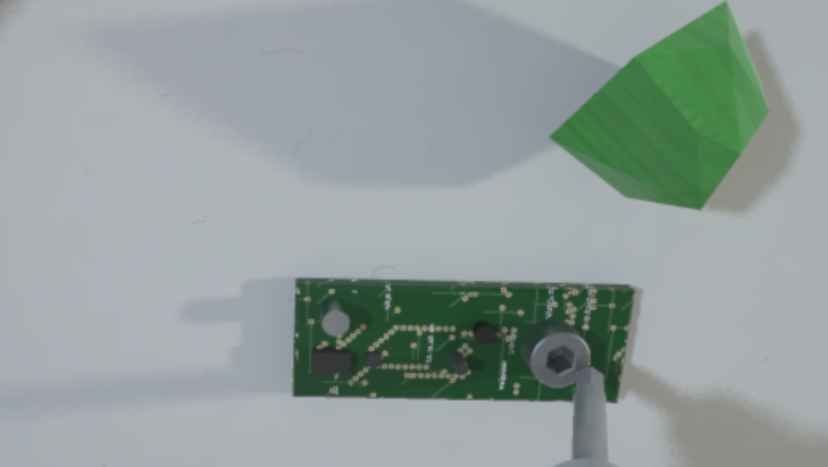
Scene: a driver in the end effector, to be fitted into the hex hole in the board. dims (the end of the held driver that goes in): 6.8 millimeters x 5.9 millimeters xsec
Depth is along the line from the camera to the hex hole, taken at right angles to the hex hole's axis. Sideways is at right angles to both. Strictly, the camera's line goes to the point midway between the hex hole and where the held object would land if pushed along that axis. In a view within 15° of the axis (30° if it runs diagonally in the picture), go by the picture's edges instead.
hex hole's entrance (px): [560, 360]
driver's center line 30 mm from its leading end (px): [589, 437]
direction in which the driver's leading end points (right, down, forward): [0.31, -0.28, 0.91]
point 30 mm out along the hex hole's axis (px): [604, 423]
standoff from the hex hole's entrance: 2.4 mm
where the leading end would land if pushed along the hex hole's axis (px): [586, 374]
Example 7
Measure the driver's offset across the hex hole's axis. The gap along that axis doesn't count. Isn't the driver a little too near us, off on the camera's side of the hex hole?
No
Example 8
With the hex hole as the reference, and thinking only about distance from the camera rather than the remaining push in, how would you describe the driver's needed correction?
Closer to the camera
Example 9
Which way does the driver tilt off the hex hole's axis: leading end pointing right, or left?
right
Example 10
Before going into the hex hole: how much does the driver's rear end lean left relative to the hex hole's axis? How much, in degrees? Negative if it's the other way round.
13
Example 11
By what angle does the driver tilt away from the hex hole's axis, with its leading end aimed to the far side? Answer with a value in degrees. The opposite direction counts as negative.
13
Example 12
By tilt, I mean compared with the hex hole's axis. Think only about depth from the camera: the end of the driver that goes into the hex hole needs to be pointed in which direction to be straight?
Toward the camera
